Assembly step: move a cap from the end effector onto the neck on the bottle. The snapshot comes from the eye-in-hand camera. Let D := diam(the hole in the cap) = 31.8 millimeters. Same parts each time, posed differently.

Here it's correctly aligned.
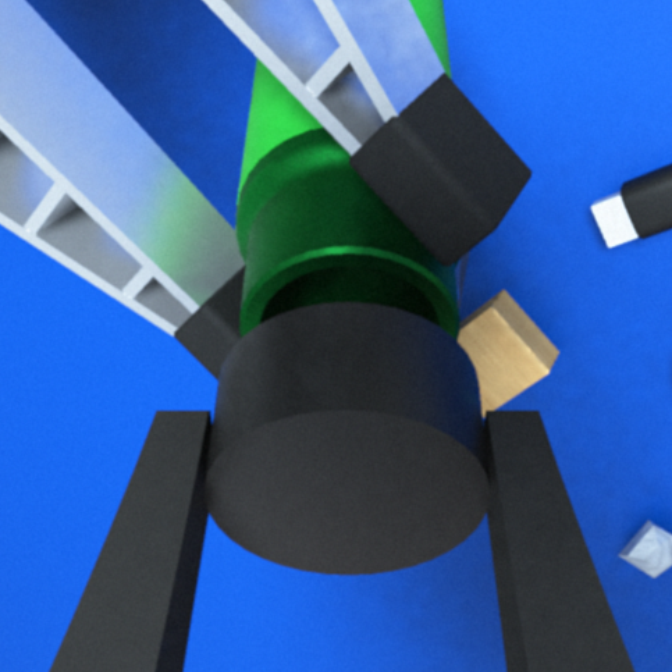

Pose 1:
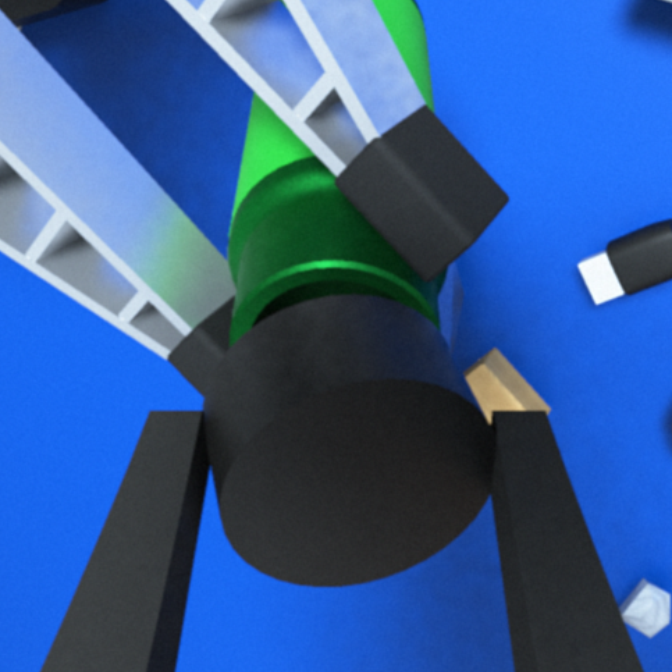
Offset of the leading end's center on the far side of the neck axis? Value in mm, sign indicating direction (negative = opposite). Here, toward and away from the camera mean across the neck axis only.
-3
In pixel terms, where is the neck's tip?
(335, 349)
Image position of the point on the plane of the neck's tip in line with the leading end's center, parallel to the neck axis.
(334, 334)

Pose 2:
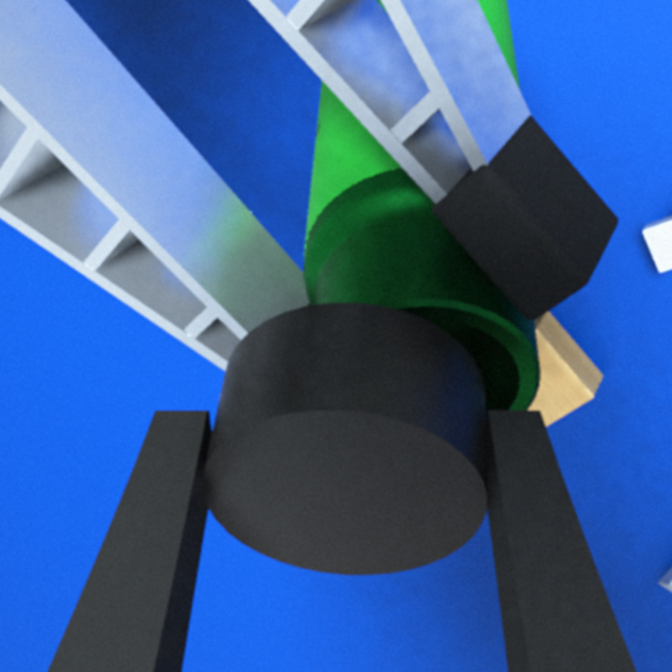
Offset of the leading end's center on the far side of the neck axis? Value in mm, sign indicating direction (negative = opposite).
-1
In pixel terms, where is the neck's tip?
(424, 386)
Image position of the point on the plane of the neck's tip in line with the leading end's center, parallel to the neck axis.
(354, 381)
